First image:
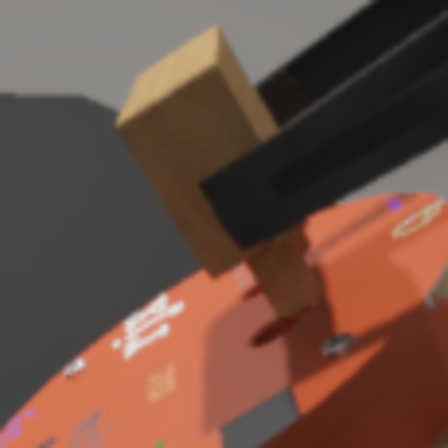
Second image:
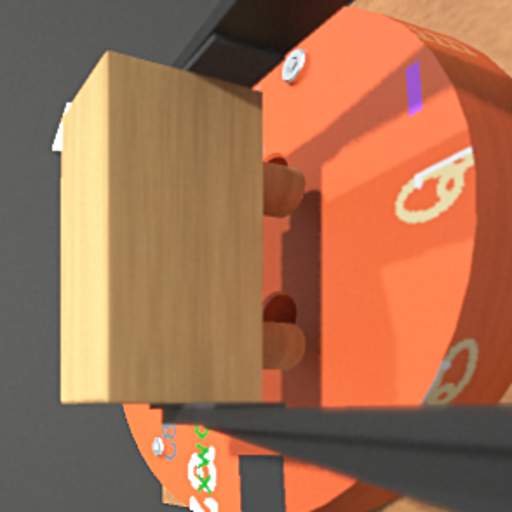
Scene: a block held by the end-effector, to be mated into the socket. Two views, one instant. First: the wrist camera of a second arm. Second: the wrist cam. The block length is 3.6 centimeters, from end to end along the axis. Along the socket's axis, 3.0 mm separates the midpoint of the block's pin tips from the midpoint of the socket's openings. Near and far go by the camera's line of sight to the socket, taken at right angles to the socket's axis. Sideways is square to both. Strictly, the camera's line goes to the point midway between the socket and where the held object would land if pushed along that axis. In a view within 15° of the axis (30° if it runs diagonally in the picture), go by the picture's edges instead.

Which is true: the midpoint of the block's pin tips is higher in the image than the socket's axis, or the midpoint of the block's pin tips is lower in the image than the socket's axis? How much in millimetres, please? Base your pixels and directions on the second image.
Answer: Lower, 3.1 mm
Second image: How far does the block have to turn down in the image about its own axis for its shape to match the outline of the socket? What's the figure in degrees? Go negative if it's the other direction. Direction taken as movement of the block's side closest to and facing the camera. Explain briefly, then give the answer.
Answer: Across its leading end, its midline runs from [288, 369] to [289, 172]
Matched to the socket, that would run from [294, 368] to [283, 175]
So it's rolled about 4° down in the image
So: -4
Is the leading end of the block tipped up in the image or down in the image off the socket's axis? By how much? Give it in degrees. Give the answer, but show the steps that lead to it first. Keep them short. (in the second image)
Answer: Leading end at [289, 270]
30 mm back along its center line: [120, 249]
If it were straight, that would be at [118, 251]
The difference has a component of 2.0 px up in the image
At about 7.56 px/mm, that's 2.0 / 7.56 = 0.3 mm
Its tail end leans asin(0.3 / 30) = 1° that way, so its leading end points down in the image
So: Down, 1 degree
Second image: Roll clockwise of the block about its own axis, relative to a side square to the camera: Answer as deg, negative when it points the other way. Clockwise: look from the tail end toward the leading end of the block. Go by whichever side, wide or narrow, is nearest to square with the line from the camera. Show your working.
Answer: Across its leading end, its midline runs from [288, 369] to [289, 172]
Square to the camera, that would run from [263, 366] to [318, 161]
So it's rolled about 20° counterclockwise
So: -20
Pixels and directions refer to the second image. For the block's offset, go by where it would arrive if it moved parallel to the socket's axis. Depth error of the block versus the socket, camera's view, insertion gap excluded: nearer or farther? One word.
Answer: nearer
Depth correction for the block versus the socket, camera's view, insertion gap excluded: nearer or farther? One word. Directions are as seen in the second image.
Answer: farther
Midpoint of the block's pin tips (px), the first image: [296, 279]
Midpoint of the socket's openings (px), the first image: [266, 306]
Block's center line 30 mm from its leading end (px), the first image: [193, 107]
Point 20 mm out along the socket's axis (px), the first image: [198, 200]
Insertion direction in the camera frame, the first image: [0.56, 0.77, 0.32]
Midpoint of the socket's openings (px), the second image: [271, 248]
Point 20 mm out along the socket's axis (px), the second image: [171, 236]
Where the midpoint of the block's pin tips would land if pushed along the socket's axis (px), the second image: [303, 272]
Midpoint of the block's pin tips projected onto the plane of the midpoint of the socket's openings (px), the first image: [306, 295]
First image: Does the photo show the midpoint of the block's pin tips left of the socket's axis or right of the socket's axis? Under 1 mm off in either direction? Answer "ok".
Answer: Right
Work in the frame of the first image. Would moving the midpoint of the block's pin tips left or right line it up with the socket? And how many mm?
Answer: Left, 6.0 mm
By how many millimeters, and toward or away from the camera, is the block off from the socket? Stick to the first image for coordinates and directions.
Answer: 6.8 mm toward the camera.
